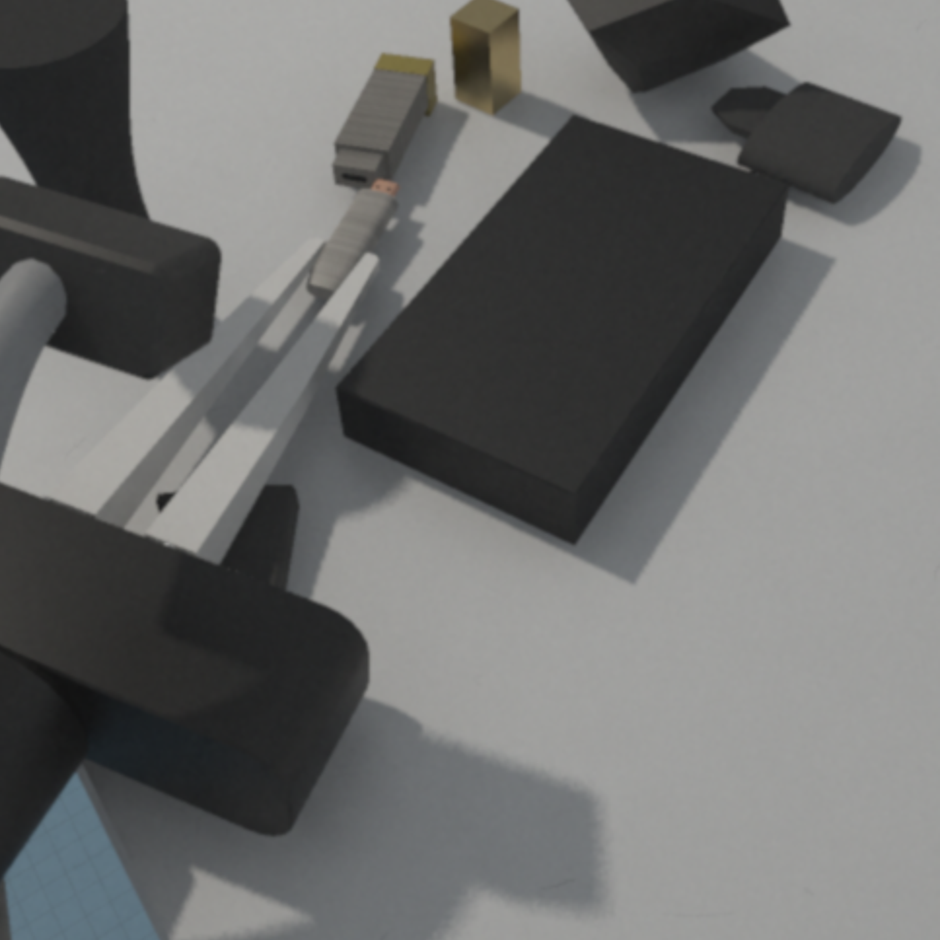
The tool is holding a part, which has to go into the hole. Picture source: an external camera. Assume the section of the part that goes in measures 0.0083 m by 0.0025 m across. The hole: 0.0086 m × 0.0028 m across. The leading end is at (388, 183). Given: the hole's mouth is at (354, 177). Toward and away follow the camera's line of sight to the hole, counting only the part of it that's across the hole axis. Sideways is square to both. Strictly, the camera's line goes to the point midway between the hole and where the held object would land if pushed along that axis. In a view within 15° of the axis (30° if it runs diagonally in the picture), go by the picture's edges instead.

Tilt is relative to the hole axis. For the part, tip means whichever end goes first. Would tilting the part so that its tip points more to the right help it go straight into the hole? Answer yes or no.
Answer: no
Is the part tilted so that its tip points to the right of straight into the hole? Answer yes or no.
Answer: yes
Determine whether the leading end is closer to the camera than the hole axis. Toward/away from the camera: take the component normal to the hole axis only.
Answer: Yes
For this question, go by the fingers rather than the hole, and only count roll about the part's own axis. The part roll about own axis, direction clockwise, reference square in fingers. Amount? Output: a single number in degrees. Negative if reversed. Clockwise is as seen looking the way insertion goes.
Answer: -4
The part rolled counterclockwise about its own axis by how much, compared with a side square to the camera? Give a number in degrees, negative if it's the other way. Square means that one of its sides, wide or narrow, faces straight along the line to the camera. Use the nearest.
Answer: 29
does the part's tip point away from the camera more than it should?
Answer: no
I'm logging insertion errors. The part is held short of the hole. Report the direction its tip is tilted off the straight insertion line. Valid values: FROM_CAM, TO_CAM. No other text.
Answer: TO_CAM
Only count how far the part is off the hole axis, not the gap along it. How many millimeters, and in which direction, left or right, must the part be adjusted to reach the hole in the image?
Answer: 10.2 mm, left
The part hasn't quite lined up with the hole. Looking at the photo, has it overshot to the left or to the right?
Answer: It has overshot to the right.
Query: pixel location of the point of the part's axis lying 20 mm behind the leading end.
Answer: (361, 227)
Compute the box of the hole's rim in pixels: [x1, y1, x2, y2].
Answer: [341, 173, 367, 182]
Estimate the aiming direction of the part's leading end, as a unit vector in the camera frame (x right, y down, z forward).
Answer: [0.40, -0.72, 0.56]
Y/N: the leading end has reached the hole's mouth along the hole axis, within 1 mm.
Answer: Yes
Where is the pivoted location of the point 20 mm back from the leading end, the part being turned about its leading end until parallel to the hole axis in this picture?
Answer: (367, 226)
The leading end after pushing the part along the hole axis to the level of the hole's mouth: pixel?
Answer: (388, 182)
